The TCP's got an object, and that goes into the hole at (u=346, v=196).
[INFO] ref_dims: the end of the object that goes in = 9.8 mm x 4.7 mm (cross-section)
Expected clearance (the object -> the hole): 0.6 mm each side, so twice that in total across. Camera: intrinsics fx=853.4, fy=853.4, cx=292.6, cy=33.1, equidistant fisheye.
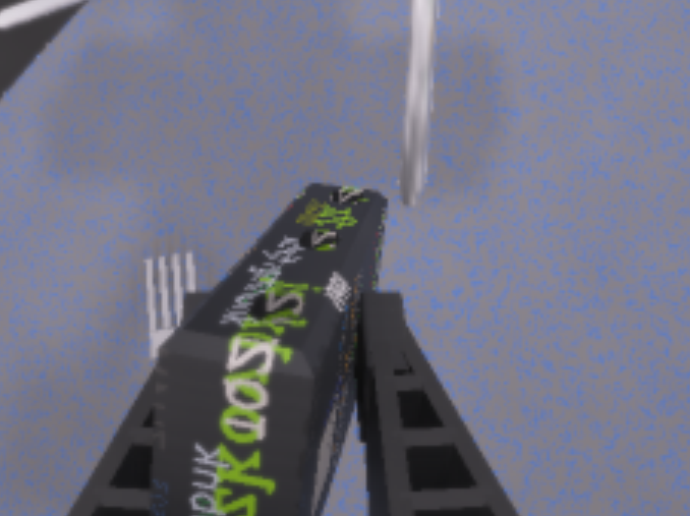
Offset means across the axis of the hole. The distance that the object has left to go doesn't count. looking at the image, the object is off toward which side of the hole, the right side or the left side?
the right side
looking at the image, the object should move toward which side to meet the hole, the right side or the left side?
the left side
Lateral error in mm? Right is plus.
12.2 mm
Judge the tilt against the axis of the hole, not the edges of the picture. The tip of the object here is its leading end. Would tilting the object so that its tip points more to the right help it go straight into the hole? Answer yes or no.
no
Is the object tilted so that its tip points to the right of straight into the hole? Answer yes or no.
yes
